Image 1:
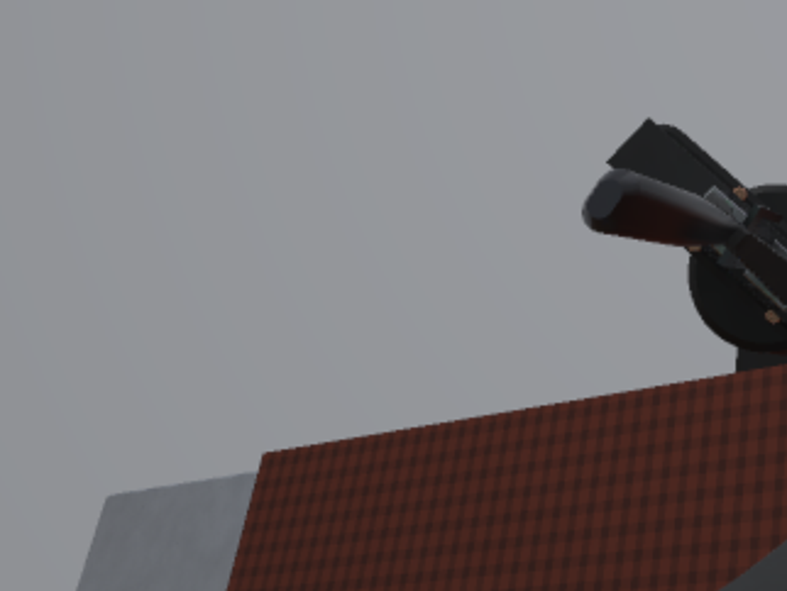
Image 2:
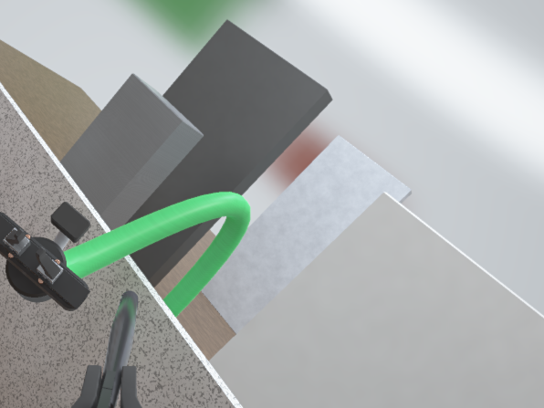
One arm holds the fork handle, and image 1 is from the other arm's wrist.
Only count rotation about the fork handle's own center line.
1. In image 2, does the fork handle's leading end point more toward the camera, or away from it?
away
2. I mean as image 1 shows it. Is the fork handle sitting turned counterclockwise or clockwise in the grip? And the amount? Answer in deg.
8.5 deg counterclockwise
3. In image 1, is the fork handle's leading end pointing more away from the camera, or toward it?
toward
